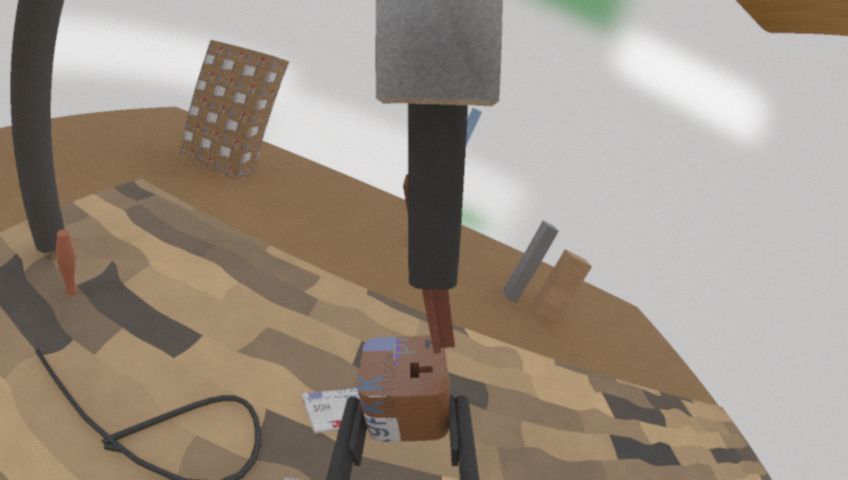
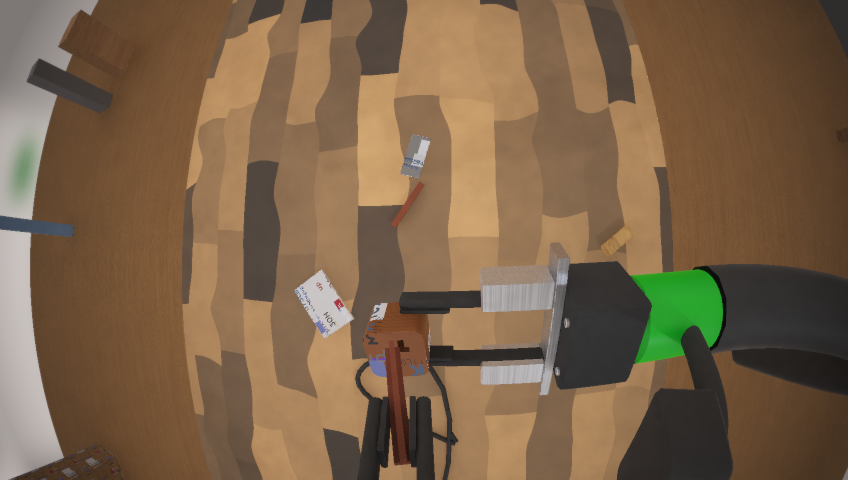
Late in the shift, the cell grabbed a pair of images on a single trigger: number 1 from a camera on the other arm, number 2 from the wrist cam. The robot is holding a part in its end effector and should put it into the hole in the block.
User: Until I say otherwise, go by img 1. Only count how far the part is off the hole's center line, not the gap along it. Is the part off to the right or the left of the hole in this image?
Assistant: The right
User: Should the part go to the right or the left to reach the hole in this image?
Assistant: The left
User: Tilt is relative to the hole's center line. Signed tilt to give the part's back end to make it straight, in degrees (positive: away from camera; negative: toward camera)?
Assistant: +10°
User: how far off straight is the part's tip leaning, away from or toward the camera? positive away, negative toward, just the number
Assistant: +10°
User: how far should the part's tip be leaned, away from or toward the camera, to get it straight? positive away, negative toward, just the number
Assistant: -10°
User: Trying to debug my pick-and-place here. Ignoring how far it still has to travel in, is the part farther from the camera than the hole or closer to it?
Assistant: Farther
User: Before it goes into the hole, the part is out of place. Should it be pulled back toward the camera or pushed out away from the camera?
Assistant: Pulled back
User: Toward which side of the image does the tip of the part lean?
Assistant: Right
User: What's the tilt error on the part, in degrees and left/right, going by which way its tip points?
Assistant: 5° right
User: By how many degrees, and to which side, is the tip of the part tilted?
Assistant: 5° to the right
